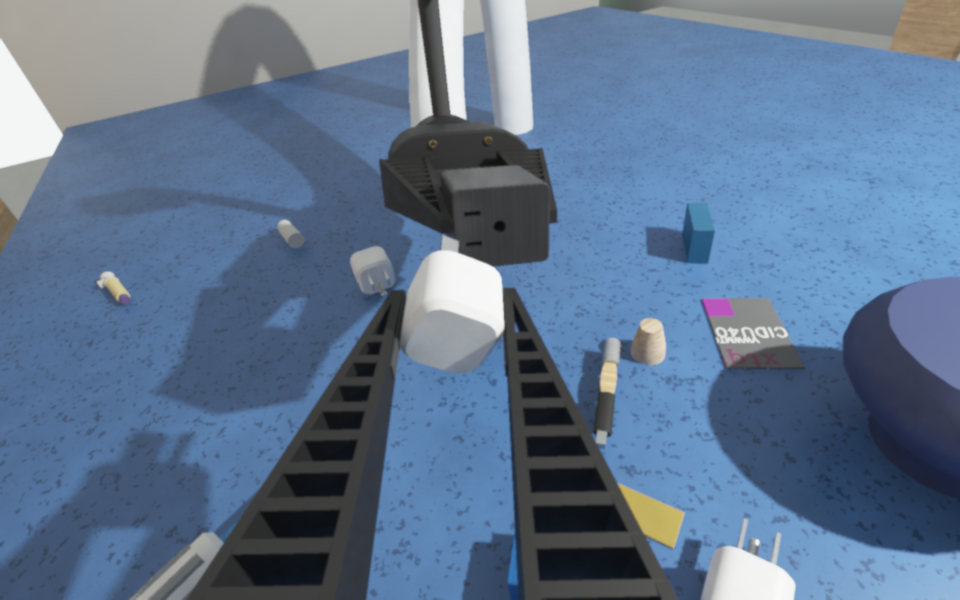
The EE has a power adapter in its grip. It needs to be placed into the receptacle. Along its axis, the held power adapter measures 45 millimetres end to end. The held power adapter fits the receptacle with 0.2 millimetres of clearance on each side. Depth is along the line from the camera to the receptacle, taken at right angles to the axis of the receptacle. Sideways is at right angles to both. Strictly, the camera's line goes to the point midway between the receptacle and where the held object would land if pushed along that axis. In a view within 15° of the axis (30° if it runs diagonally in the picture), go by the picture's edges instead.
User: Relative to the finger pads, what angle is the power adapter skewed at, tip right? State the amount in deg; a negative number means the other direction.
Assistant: 0
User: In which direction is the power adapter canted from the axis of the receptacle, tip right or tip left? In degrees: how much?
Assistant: right, 16 degrees
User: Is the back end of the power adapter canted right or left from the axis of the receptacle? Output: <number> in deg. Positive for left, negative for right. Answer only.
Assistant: +16
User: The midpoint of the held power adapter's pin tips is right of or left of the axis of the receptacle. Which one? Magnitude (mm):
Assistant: left, 15.6 mm
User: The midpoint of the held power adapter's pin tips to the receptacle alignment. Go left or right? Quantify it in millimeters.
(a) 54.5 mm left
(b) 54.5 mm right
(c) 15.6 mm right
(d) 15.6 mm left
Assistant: c
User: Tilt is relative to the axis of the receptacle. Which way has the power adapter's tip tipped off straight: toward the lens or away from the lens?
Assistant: Toward the lens, by 12°.
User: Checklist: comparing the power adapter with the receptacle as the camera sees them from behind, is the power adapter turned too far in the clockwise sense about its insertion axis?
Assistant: Yes
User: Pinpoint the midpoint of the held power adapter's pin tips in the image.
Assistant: (455, 256)
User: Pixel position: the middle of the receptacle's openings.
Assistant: (485, 228)
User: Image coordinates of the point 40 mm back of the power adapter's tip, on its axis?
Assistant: (451, 331)
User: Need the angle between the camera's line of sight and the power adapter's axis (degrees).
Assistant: 37 degrees
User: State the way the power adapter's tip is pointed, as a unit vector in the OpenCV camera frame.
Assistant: [-0.01, -0.65, 0.76]
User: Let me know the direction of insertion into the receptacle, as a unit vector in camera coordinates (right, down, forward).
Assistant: [-0.18, -0.38, 0.91]
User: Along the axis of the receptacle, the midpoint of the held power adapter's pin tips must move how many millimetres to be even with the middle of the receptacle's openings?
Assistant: 16.5 mm
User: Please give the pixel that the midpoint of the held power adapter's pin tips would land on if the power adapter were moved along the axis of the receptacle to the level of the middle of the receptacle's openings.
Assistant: (450, 243)
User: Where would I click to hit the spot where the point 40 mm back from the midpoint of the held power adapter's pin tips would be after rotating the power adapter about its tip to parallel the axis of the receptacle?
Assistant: (472, 298)
